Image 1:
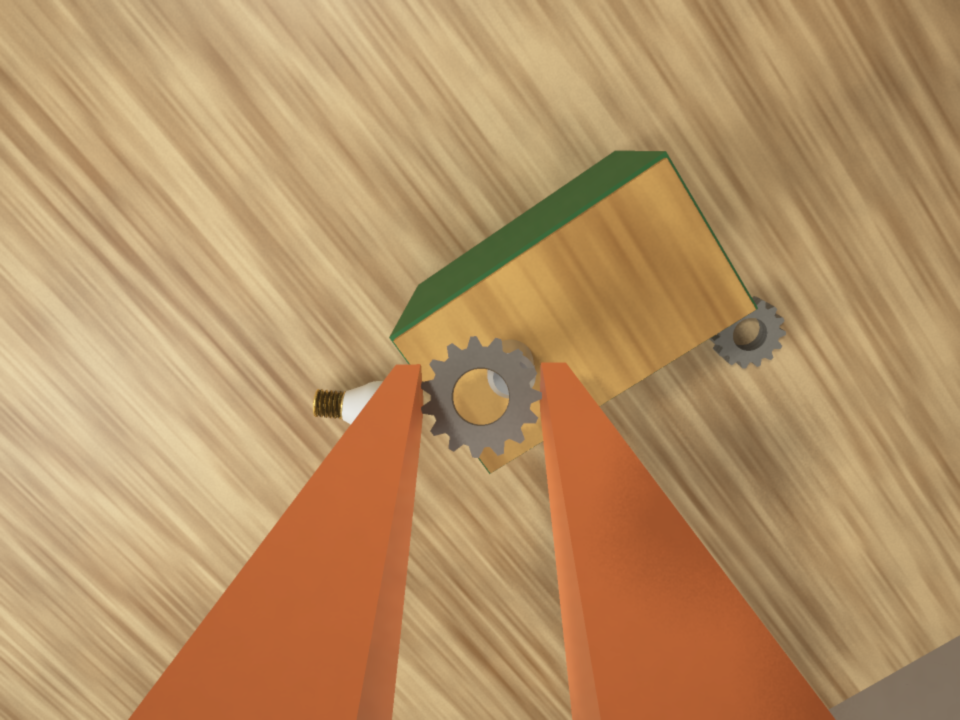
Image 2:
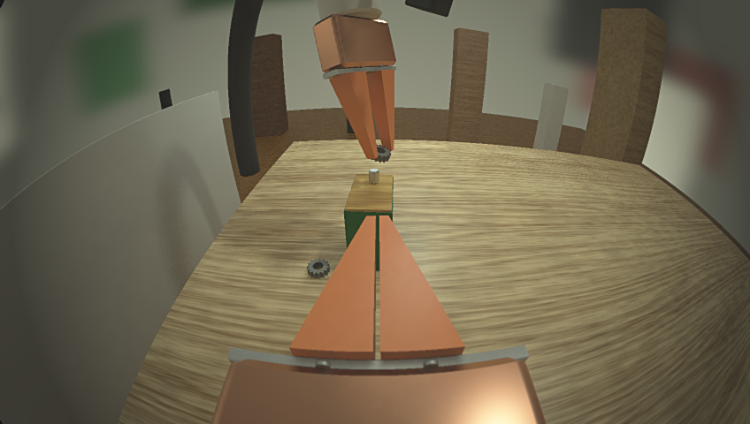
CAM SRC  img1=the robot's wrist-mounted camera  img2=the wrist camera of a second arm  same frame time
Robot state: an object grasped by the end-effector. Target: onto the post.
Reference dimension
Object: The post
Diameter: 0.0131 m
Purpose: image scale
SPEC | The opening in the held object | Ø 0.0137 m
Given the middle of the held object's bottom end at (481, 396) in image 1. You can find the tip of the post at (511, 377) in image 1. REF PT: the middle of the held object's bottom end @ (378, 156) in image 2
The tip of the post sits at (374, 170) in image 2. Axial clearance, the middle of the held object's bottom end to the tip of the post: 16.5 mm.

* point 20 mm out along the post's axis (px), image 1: (513, 402)
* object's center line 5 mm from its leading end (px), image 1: (480, 396)
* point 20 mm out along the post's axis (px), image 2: (374, 155)
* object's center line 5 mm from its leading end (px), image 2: (379, 152)
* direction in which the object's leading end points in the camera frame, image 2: [-0.26, 0.68, 0.68]
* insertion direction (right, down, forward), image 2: [-0.01, 0.84, 0.54]
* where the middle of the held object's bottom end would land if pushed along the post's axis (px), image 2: (378, 168)
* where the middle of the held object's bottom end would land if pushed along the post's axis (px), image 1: (482, 376)
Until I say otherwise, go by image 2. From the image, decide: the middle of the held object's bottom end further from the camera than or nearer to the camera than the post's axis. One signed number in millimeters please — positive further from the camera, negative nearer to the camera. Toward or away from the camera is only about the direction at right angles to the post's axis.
+6
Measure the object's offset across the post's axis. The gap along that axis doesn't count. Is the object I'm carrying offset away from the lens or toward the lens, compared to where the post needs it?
It's offset away from the lens.
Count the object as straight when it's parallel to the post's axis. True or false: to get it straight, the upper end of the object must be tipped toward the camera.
False
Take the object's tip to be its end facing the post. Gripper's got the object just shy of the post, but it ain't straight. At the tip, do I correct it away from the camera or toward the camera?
Toward
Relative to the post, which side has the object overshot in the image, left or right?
Right
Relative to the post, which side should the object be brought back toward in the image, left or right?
Left
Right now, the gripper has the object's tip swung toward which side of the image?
Left
